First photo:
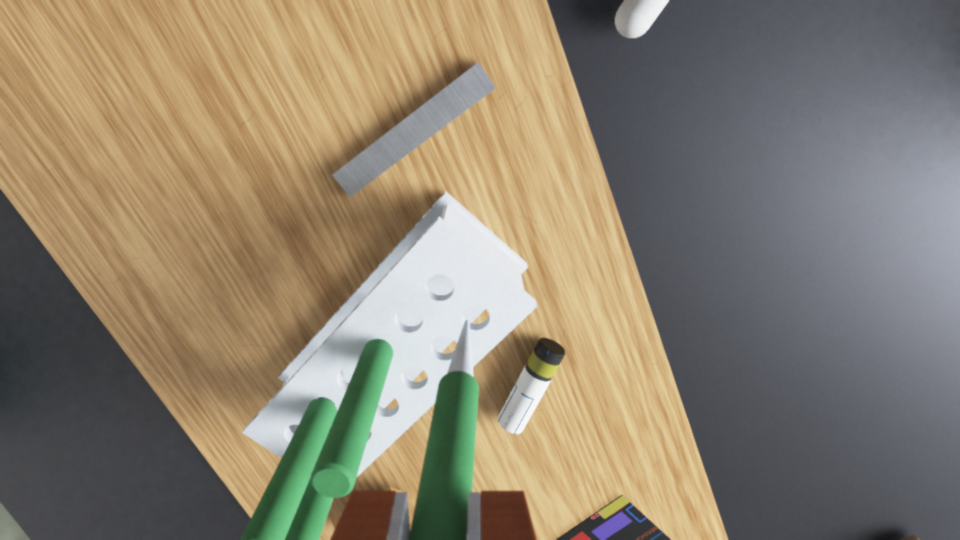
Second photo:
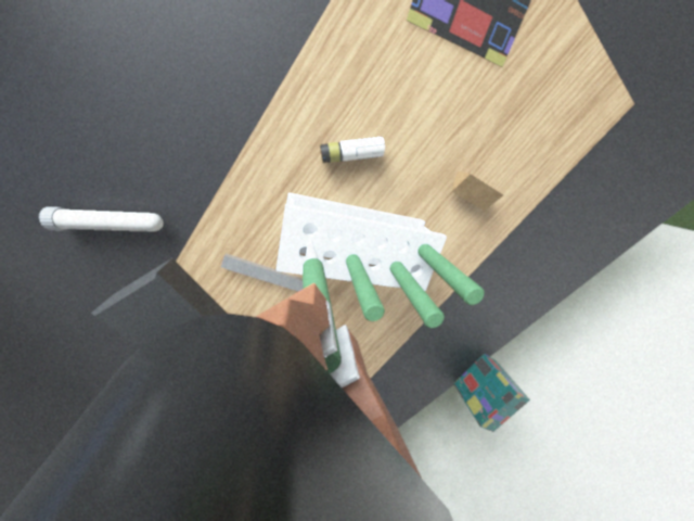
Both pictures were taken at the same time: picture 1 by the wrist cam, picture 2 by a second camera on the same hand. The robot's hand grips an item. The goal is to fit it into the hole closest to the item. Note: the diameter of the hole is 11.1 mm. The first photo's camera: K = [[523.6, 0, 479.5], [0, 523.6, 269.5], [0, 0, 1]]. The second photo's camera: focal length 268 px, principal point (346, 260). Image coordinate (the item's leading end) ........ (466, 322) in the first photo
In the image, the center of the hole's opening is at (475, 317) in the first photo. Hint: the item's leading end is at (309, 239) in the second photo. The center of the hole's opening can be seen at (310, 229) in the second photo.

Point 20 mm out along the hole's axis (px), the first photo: (475, 342)
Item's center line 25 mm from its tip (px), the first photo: (462, 356)
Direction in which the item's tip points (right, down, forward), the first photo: [0.03, -0.36, 0.93]
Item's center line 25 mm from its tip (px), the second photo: (311, 254)
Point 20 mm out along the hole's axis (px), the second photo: (310, 239)
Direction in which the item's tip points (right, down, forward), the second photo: [-0.16, -0.43, 0.89]
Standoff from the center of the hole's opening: 8.8 mm
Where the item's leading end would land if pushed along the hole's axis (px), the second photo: (309, 235)
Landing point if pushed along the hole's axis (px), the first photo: (467, 311)

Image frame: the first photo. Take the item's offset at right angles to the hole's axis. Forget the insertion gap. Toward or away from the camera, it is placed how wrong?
Too much toward the camera

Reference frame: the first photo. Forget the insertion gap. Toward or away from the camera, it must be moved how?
Away from the camera

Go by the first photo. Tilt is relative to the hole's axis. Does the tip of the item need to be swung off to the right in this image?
No.

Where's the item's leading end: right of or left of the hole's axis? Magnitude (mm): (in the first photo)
3.4 mm left

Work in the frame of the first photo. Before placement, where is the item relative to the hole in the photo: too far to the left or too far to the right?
It's too far to the left.

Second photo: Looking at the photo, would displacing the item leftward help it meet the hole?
No

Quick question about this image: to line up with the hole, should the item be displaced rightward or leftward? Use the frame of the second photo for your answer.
It should be displaced rightward.

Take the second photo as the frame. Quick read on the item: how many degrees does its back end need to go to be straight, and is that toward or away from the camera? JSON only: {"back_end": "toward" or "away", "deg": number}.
{"back_end": "toward", "deg": 2}

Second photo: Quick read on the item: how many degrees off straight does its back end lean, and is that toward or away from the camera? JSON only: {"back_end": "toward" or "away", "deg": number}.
{"back_end": "away", "deg": 2}
